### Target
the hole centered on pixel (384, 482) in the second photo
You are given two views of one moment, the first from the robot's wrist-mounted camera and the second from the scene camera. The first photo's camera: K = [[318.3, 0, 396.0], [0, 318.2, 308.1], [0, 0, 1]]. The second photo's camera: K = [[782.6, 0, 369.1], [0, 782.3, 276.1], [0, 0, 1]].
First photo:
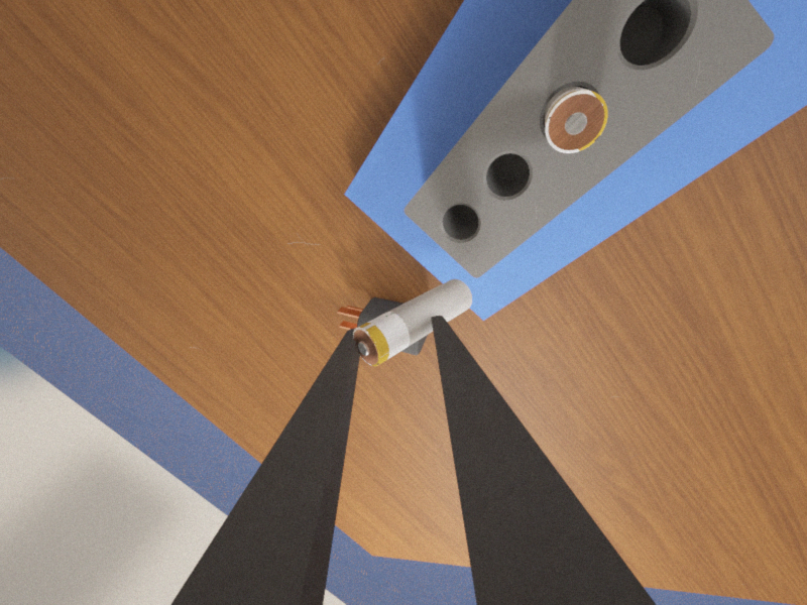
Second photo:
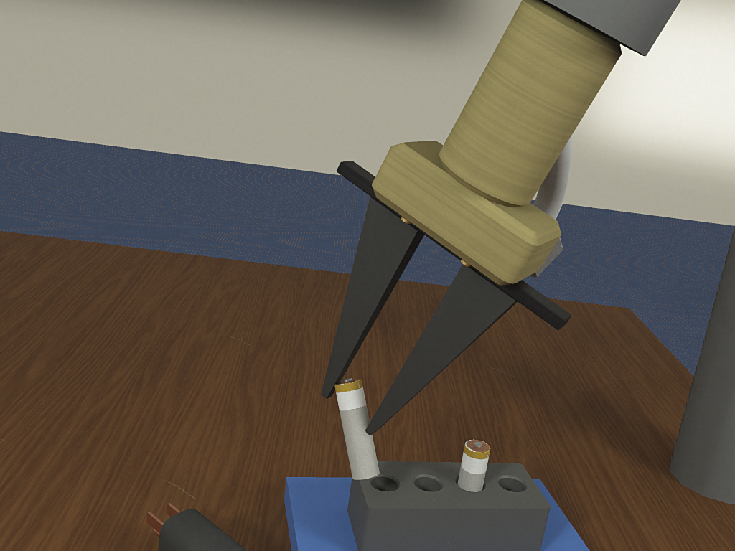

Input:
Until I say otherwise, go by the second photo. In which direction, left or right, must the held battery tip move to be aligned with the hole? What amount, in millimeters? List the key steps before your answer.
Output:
Tip at [366, 476], hole at [384, 482]
Gap along the axis ≈ 16.1 mm
Pushed straight in, it lands at [362, 503]
Its miss has a component of 18.9 px left
Scale that way ≈ 1.86 px/mm
Offset = 18.9 / 1.86 = 10.2 mm
Answer: 10.2 mm right
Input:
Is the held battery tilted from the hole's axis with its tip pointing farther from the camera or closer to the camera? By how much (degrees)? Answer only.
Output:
18° closer
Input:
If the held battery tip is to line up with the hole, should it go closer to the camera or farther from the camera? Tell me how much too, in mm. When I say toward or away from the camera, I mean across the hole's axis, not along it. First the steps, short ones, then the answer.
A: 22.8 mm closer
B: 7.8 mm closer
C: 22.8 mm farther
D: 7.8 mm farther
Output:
The second photo: tip at [366, 476], hole at [384, 482]
The first photo: tip at [458, 294], hole at [459, 223]
Let g be the gap along the axis, d the offset away from the second photo's camera, and s the offset to the right in the second photo
s ≈ -10.2 mm
In the second photo it looks 1.5 mm out along the axis: 0.85 g + 0.53 d + 0.01 s = 1.5
In the first photo it looks 14.0 mm across the axis (right is positive): -0.85 d + 0.53 s = 14.0
Solving: g = 16.1 mm, d = -22.8 mm
Answer: C
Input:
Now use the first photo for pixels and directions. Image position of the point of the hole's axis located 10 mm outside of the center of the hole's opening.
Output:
[454, 232]
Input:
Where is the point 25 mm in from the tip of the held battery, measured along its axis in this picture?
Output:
[417, 317]
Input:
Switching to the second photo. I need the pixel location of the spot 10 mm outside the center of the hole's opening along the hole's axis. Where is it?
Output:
[387, 466]
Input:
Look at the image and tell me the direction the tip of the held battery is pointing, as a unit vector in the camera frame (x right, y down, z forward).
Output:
[0.19, 0.98, -0.03]
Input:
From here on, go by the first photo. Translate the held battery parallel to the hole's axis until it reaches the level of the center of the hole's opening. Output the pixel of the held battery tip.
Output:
[465, 276]
